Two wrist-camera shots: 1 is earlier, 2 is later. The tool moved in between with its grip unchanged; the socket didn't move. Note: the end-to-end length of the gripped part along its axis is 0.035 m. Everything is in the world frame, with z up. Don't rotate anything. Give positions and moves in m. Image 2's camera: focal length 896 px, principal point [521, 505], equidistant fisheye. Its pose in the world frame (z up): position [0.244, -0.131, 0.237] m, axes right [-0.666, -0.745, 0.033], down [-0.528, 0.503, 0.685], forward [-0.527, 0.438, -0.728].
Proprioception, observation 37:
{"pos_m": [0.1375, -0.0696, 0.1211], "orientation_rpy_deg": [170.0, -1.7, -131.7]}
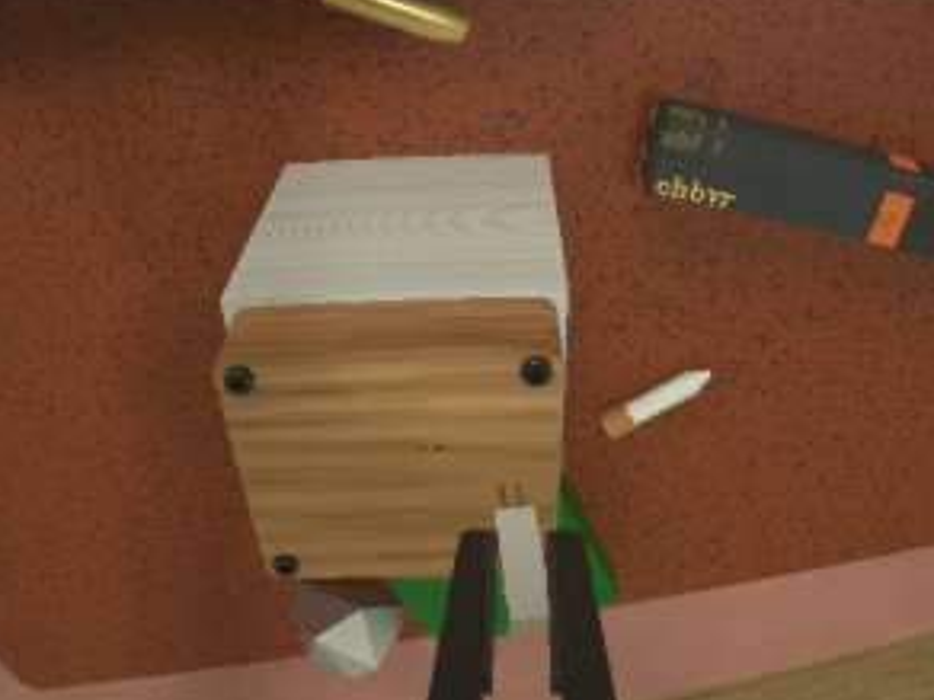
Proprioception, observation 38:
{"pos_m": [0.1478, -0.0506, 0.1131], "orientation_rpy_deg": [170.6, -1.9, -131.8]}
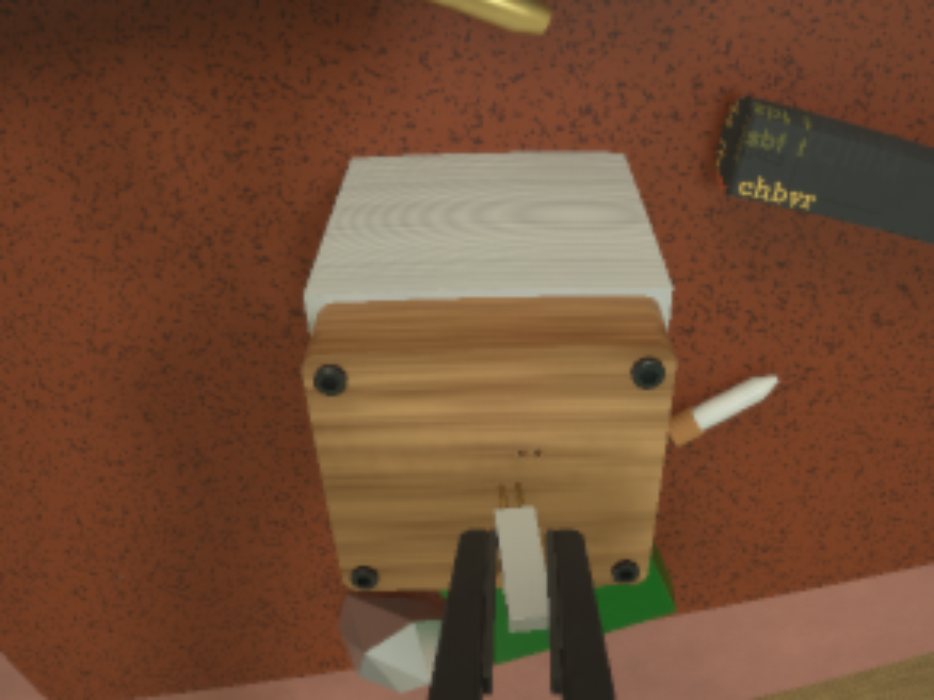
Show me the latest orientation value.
[170.6, -1.9, -131.8]
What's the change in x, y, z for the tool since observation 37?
[0.0103, 0.0190, -0.0080]
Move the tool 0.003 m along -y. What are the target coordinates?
[0.1478, -0.0536, 0.1131]
